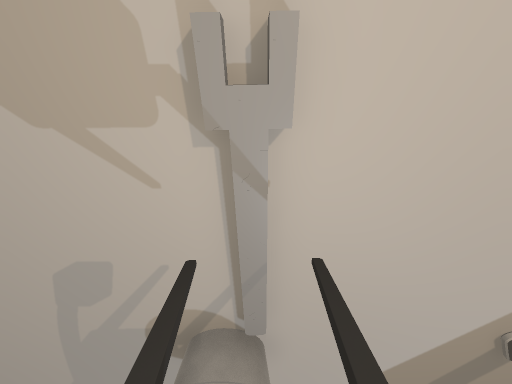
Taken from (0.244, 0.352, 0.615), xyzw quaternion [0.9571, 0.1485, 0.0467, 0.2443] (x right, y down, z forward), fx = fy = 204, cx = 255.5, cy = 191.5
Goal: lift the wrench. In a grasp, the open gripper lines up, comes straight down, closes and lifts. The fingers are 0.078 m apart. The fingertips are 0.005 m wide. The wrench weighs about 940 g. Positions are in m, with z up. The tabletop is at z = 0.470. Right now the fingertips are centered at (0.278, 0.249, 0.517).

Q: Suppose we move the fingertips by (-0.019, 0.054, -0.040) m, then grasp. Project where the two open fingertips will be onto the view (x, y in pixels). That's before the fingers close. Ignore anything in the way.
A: (196, 160) and (305, 159)

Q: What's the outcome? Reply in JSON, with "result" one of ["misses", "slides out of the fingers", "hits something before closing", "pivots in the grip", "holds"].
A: {"result": "pivots in the grip"}

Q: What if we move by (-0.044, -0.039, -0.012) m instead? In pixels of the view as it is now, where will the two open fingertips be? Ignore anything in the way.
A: (134, 272) and (234, 270)

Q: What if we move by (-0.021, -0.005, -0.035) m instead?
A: (179, 227) and (275, 226)

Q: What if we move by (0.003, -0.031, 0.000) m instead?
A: (193, 291) and (298, 289)

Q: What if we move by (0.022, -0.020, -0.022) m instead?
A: (224, 263) and (318, 261)

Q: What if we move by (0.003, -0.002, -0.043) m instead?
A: (211, 225) and (301, 224)

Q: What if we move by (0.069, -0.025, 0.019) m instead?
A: (281, 326) and (390, 324)
